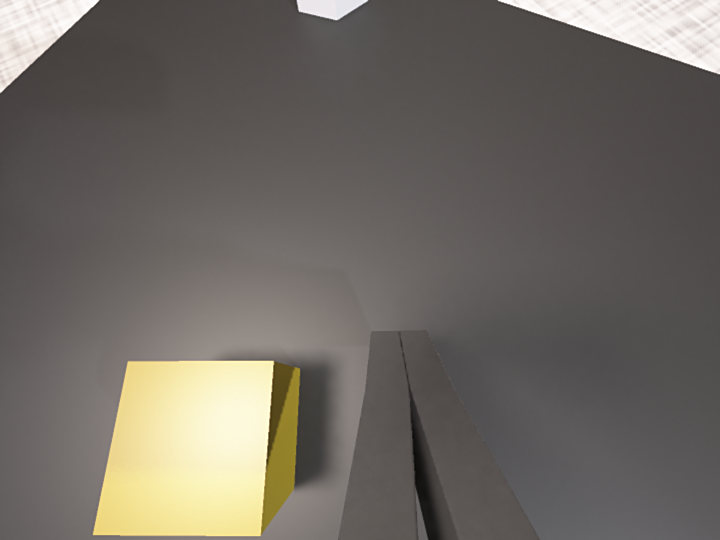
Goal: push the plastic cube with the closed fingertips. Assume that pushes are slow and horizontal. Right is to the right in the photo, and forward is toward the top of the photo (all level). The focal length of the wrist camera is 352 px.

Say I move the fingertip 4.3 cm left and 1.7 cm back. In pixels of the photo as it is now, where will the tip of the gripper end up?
(256, 418)

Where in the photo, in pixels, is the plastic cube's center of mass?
(220, 432)

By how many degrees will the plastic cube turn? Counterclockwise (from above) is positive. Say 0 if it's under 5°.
0

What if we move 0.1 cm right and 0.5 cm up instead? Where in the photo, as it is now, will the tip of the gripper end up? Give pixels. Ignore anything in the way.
(403, 359)
